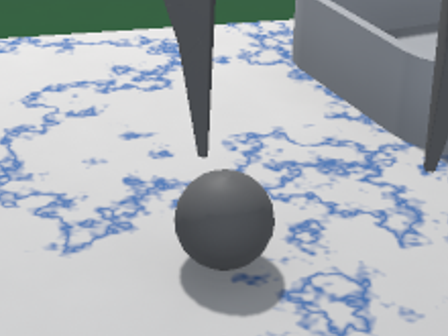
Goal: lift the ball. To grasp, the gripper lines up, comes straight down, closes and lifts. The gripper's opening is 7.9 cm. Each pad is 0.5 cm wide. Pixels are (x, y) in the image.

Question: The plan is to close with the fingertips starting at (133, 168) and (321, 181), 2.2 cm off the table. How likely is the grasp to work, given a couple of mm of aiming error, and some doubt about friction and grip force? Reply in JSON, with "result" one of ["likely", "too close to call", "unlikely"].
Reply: {"result": "unlikely"}
